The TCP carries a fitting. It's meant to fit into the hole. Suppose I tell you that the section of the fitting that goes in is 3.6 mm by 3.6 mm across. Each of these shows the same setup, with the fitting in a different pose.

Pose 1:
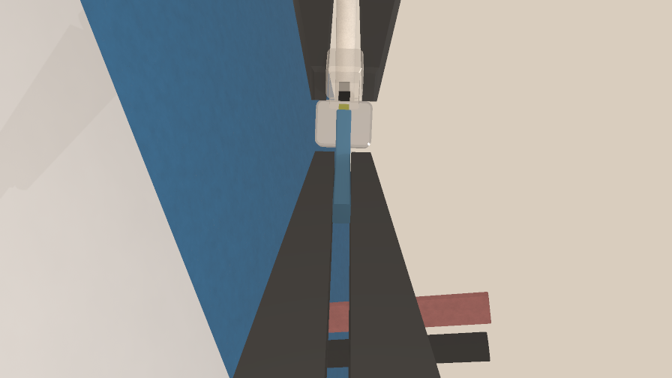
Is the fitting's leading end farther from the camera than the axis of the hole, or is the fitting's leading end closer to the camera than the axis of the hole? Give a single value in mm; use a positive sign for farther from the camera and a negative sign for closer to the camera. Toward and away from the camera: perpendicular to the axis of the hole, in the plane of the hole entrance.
0.0
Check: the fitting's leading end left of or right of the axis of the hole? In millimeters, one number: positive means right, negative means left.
0.0
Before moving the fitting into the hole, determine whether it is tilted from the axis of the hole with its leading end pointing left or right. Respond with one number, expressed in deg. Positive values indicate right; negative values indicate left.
0
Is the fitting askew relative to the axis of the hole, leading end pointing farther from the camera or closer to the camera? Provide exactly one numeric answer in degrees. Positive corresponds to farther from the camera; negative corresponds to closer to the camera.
0
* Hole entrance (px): [344, 96]

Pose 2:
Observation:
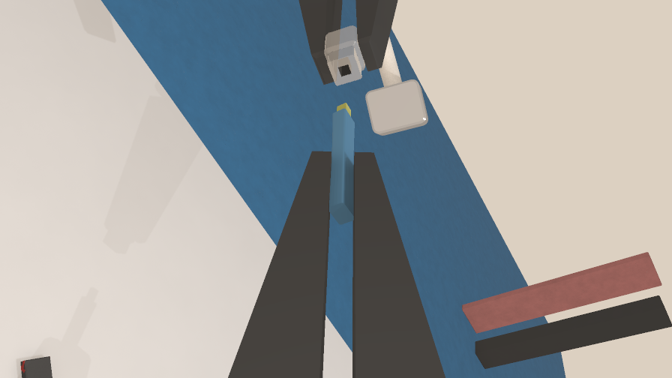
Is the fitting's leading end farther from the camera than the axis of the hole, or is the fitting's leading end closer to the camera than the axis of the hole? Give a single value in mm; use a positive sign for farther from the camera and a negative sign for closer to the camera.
0.0
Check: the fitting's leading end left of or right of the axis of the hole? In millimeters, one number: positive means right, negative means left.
0.0
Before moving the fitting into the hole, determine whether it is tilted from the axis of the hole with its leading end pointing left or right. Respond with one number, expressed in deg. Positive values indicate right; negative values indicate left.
0
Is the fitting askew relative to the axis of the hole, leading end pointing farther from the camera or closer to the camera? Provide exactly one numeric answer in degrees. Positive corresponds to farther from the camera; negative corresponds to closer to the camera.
-1
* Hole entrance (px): [344, 70]
